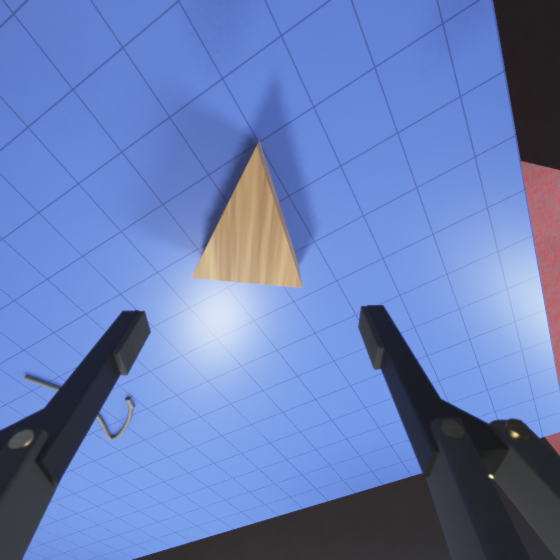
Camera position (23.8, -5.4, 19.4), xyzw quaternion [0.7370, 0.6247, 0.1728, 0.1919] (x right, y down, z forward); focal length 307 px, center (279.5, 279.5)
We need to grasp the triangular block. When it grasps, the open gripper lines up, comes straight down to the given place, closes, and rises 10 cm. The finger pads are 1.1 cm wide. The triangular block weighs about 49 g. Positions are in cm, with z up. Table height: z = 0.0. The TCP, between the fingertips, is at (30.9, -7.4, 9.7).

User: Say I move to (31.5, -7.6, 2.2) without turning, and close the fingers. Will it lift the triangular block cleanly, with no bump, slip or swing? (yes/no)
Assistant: yes

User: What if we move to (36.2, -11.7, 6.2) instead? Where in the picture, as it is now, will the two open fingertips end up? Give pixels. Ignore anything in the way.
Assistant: (132, 365) and (274, 362)

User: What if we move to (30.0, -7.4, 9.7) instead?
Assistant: (140, 303) and (358, 298)

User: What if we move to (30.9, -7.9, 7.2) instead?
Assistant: (156, 290) and (334, 286)

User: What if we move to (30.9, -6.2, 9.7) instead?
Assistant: (178, 316) and (390, 312)

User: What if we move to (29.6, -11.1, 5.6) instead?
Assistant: (96, 260) and (263, 256)

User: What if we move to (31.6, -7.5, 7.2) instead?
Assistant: (170, 301) and (345, 298)

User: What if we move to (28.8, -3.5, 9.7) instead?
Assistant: (232, 258) and (467, 253)

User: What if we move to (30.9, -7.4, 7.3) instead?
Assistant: (166, 289) and (347, 285)
